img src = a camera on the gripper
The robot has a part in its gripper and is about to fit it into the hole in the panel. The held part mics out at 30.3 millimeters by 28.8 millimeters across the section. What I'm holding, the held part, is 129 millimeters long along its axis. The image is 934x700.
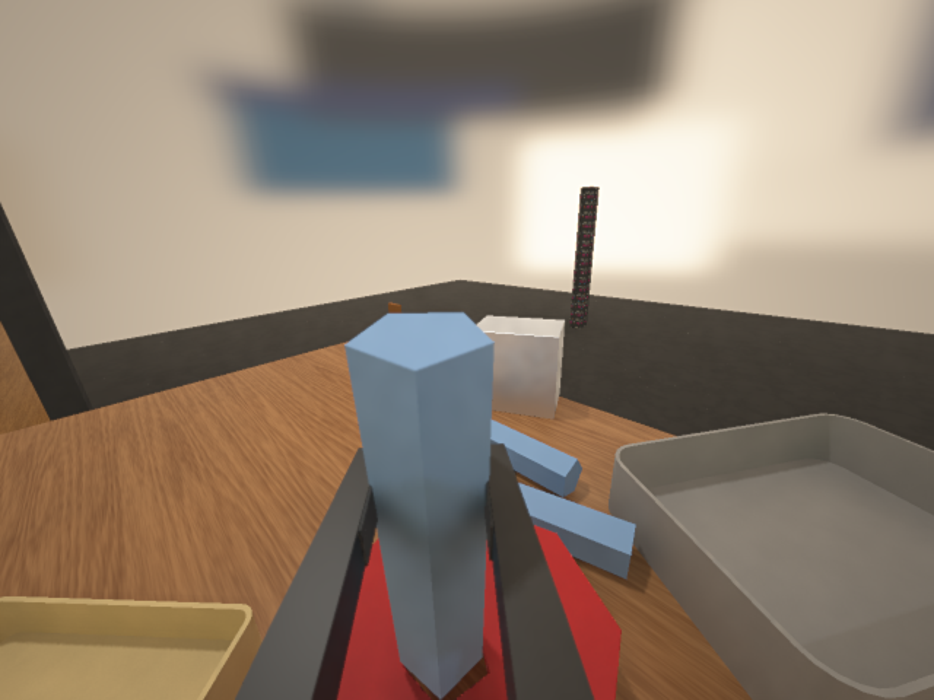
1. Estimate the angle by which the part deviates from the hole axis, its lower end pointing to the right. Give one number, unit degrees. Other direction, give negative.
-1
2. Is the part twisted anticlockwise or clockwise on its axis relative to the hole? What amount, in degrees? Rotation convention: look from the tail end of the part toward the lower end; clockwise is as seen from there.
Anticlockwise, 7 deg
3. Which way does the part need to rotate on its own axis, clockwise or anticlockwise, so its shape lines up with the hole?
Clockwise
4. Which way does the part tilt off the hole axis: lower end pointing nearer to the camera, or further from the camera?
Further
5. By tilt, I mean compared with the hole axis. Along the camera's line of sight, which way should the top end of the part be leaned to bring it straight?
Away from the camera
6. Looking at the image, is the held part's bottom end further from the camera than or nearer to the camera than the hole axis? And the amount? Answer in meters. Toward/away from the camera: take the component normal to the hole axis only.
Further, 0.0004 m
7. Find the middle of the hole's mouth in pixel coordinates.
[447, 652]
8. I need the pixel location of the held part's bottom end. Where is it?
[441, 643]
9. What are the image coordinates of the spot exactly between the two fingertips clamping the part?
[433, 458]
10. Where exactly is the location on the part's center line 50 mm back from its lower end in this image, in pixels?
[436, 562]
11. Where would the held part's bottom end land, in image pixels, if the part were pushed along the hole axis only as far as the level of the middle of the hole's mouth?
[442, 652]
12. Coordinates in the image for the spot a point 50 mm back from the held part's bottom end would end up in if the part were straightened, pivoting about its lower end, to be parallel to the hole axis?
[433, 546]
